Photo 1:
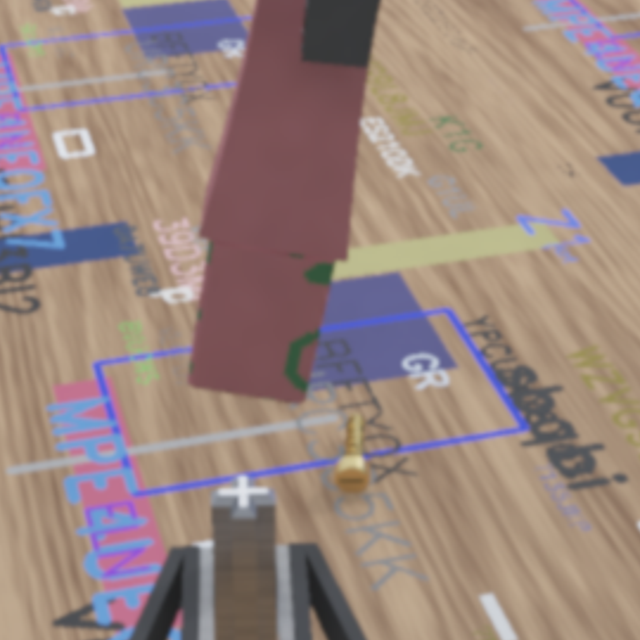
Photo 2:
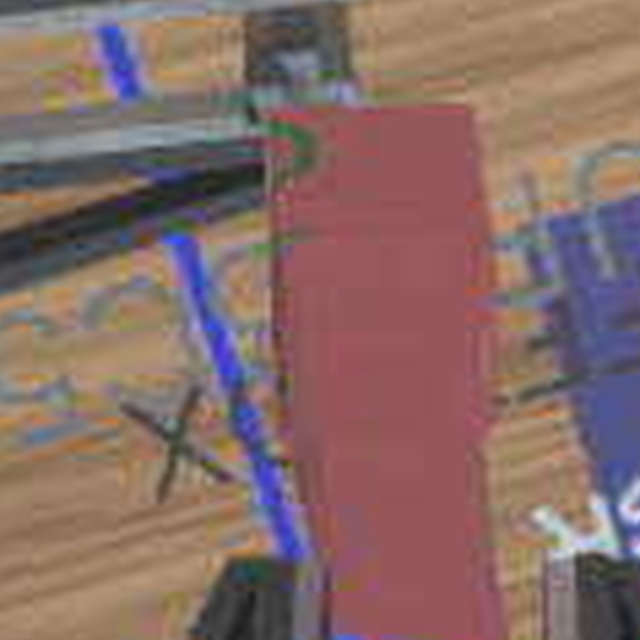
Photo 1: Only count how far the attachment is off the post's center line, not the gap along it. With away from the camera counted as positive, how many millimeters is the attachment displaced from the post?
3.3 mm

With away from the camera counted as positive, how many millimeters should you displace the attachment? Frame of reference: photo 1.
-3.3 mm

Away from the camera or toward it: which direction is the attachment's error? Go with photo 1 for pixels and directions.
Away from the camera.

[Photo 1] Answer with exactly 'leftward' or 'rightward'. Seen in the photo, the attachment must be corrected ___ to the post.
leftward

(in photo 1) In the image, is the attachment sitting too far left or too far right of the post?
Right

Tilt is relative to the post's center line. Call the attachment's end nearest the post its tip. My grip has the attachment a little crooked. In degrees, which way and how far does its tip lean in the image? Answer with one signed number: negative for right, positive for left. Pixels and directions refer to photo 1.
10°

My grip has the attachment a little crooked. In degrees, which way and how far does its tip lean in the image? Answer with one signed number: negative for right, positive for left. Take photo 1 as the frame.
10°

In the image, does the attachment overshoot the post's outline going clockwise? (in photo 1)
Yes.

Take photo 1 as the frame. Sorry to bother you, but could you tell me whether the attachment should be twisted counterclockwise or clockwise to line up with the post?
Counterclockwise
